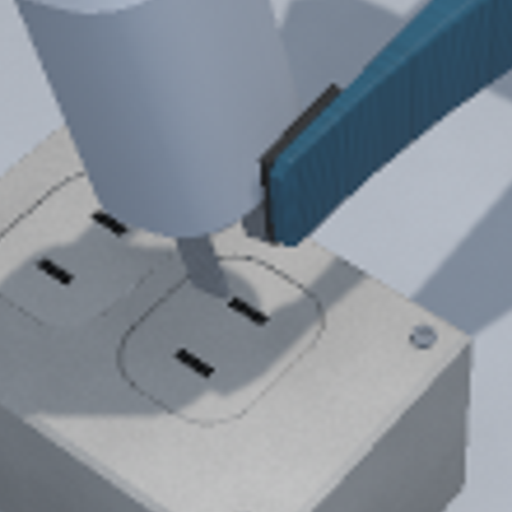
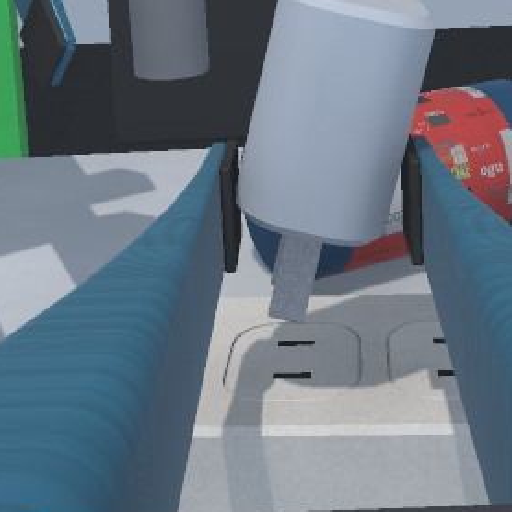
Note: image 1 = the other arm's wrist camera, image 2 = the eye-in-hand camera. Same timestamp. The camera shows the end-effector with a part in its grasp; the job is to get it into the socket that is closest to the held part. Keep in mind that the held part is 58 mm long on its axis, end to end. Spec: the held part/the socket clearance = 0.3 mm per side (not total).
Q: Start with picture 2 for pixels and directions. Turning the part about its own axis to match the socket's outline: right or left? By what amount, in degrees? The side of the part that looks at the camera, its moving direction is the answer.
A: Left, 3 deg

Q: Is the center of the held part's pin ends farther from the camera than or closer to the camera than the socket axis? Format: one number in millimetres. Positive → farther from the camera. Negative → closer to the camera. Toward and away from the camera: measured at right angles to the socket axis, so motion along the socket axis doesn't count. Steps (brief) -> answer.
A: Picture 2: bottom at (286, 303), socket at (294, 358)
Picture 1: bottom at (239, 265), socket at (221, 337)
Let g be the gap along the axis, d the offset away from picture 2's camera, and s the offset to the right in picture 2
s ≈ -1.0 mm
In picture 2 it looks 9.6 mm out along the axis: 0.89 g + 0.45 d = 9.6
In picture 1 it looks 10.2 mm out along the axis: 0.6 g - 0.59 d + 0.54 s = 10.2
Solving: g = 13.2 mm, d = -4.8 mm
So: -4.8

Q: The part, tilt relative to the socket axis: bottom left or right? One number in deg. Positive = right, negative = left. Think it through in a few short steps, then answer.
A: Bottom at (286, 303)
50 mm back along its center line: (349, 36)
If it were straight, that would be at (273, 28)
The difference has a component of 75.0 px right
At about 5.83 px/mm, that's 75.0 / 5.83 = 12.9 mm
Its rear end leans asin(12.9 / 50) = 15° that way, so its bottom points left
So: -15

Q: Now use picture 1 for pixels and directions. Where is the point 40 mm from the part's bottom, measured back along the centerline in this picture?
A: (161, 45)

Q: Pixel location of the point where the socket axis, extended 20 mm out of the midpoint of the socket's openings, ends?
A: (210, 255)

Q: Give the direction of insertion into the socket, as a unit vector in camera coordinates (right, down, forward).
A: [0.01, 0.57, 0.82]

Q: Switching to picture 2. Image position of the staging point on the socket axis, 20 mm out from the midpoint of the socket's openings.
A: (289, 256)

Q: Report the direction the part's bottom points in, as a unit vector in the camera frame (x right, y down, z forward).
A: [-0.22, 0.96, 0.17]

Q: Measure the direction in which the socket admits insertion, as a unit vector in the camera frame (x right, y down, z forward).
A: [0.04, 0.99, 0.15]

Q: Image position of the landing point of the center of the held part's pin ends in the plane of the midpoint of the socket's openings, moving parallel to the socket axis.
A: (289, 371)

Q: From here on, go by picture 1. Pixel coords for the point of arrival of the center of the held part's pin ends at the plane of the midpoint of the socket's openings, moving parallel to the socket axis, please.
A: (245, 318)

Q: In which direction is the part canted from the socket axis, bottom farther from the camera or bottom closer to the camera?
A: Closer

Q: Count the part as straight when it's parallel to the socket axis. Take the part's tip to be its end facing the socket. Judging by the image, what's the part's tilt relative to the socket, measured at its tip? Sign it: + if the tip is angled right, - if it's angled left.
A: 10°
